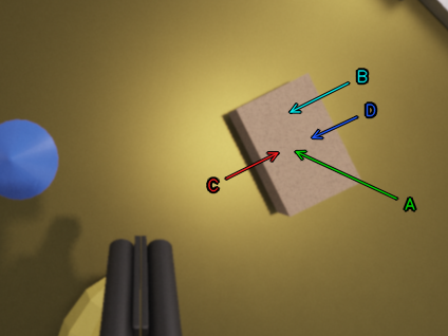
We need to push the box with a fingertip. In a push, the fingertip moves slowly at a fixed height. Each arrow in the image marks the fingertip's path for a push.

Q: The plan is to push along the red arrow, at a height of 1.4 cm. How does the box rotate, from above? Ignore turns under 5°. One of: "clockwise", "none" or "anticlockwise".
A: none
